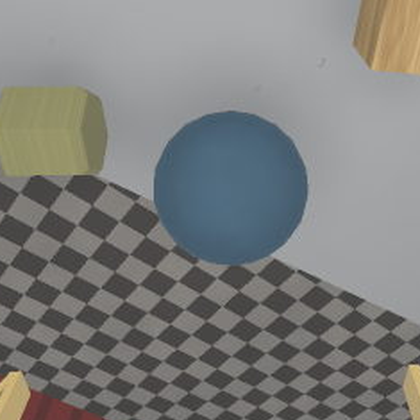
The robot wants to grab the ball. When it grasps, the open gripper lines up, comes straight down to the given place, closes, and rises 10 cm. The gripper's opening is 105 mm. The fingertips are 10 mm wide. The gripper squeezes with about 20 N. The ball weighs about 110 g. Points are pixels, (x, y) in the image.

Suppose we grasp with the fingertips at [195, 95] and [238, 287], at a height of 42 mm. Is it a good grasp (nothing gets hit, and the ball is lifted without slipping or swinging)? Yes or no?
Yes
